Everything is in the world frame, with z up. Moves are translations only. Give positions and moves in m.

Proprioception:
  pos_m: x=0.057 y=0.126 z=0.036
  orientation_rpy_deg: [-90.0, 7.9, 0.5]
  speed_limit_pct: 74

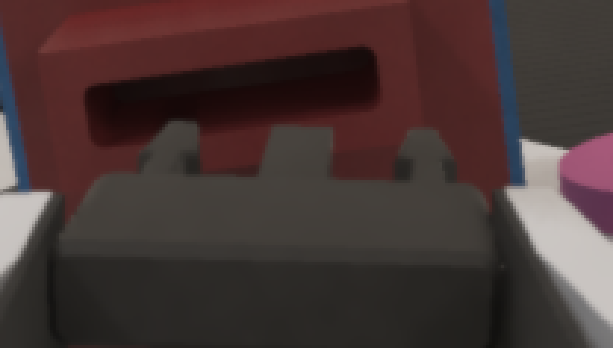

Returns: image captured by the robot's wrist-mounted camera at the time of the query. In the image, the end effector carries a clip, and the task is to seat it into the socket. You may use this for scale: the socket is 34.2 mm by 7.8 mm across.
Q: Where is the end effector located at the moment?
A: x=0.057 y=0.126 z=0.036
